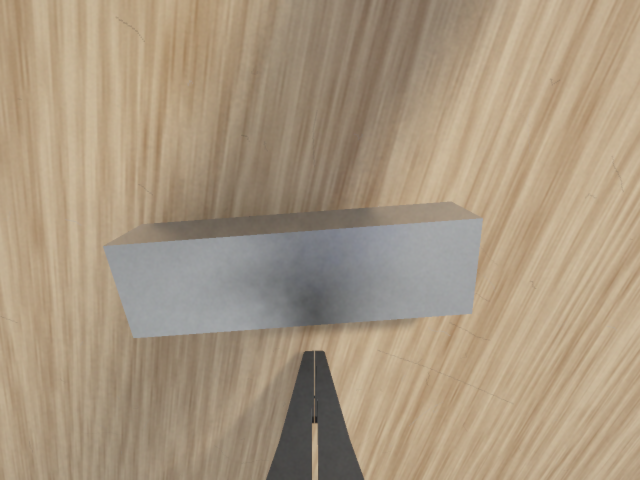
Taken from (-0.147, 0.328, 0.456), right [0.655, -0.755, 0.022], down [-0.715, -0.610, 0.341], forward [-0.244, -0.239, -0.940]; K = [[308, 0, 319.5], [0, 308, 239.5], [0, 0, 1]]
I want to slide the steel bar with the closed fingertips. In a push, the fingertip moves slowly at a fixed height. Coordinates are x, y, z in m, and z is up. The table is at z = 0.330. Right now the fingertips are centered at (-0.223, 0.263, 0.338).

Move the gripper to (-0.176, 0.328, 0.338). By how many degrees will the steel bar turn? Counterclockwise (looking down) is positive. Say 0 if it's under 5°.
-29

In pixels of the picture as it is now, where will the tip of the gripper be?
(263, 189)

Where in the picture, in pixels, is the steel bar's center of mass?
(299, 266)

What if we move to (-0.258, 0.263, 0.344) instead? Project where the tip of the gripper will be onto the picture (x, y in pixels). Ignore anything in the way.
(265, 410)

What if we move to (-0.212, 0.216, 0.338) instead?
(399, 390)
